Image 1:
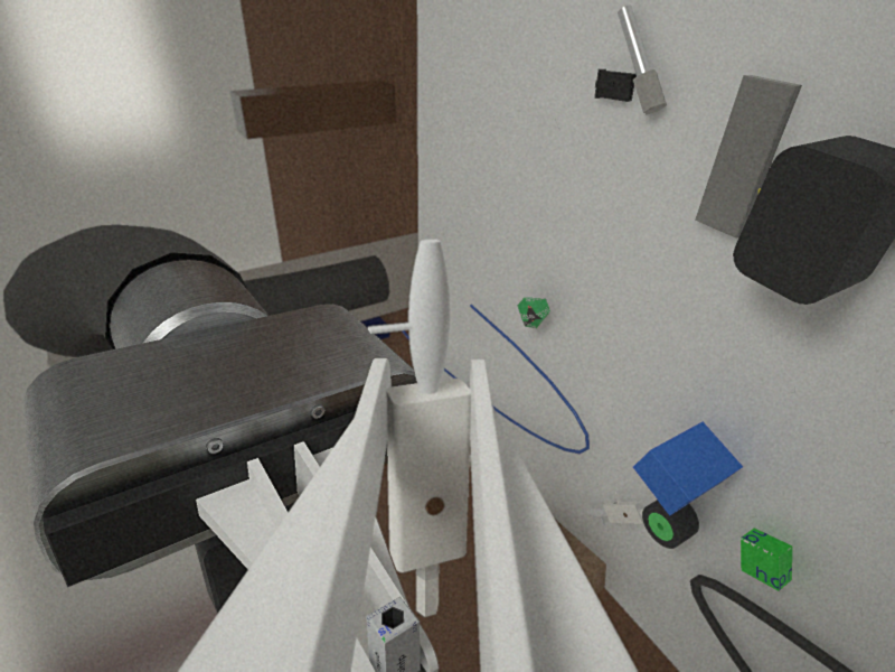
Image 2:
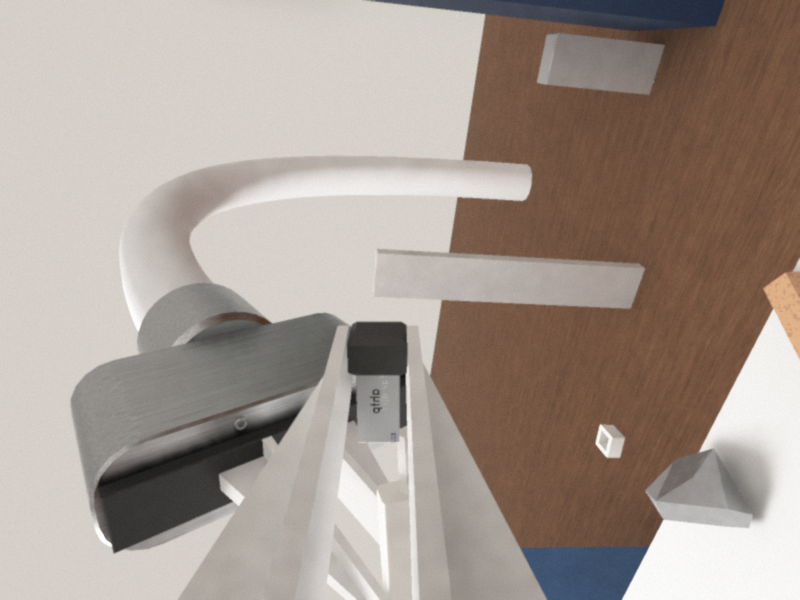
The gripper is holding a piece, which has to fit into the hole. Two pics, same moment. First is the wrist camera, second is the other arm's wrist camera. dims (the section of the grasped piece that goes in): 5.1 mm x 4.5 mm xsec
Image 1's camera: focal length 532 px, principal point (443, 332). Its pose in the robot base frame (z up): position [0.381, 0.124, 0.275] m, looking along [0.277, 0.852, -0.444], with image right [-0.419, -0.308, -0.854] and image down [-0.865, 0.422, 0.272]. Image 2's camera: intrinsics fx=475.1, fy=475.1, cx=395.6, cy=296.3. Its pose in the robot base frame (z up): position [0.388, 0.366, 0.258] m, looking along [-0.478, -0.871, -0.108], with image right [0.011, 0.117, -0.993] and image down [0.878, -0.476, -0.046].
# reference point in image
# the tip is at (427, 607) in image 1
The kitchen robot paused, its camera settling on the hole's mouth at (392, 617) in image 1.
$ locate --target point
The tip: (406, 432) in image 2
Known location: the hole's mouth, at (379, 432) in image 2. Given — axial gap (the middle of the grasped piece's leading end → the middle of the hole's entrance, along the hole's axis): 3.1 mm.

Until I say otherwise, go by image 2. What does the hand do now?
Swing the piece's tail end 2° to the left and 3° away from the viewer, pivoting on its tip. Roll it 16° anticlockwise, as seen from its tail end. Shift the piece 6 mm to the left and 5 mm toward the viewer. Then slide it straight in.
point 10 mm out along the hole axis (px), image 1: (391, 585)
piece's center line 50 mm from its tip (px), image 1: (429, 409)
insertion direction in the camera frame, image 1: [-0.01, 0.92, 0.40]
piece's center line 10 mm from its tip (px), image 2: (408, 468)
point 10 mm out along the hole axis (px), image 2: (379, 469)
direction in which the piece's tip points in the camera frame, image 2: [-0.04, -0.96, -0.28]
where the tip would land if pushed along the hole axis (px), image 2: (407, 420)
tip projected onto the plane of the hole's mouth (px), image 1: (427, 617)

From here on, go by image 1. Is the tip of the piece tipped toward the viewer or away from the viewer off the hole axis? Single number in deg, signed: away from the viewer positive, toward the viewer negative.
-3

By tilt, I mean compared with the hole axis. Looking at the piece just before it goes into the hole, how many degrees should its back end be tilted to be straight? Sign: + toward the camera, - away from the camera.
+3°
